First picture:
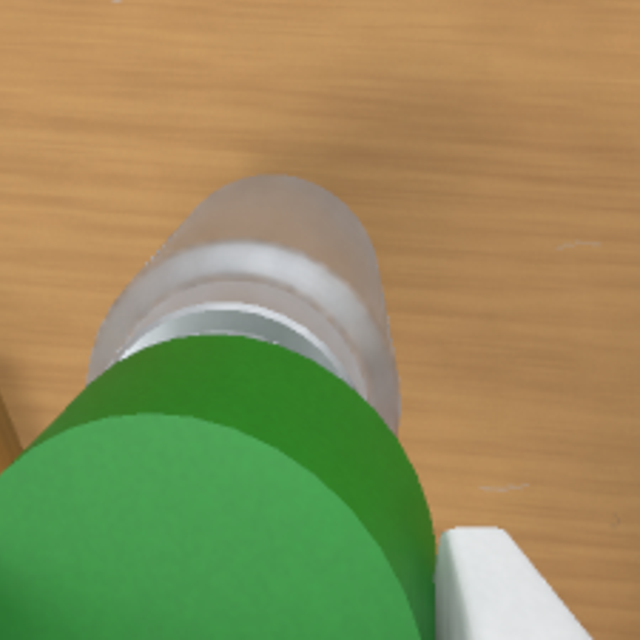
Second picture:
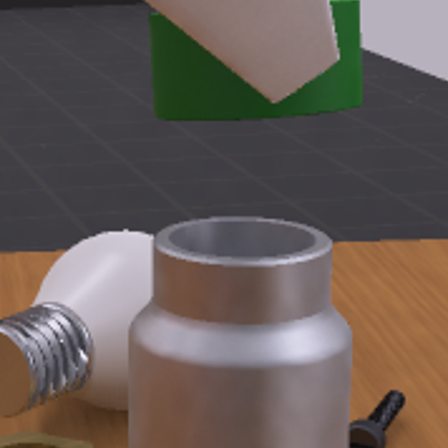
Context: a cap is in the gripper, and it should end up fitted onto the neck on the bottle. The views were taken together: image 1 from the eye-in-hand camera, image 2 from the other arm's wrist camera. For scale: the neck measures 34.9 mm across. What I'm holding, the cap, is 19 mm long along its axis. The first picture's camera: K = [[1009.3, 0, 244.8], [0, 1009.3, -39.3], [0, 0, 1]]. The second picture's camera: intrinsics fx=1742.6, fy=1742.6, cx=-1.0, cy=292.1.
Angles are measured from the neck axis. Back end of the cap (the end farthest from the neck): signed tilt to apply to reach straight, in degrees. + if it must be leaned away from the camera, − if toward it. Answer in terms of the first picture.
-4°
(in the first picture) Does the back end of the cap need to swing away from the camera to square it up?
No
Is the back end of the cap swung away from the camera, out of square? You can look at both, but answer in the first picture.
Yes
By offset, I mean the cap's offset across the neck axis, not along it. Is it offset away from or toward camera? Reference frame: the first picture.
Toward
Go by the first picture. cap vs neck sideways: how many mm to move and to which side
2.5 mm, left
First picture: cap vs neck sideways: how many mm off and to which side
2.5 mm, right
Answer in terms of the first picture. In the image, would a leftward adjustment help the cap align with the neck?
Yes
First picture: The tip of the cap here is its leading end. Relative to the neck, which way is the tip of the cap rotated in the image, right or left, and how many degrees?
Right, 6 degrees
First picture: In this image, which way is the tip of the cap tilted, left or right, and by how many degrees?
Right, 6 degrees
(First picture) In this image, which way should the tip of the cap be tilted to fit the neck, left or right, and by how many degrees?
Left, 6 degrees
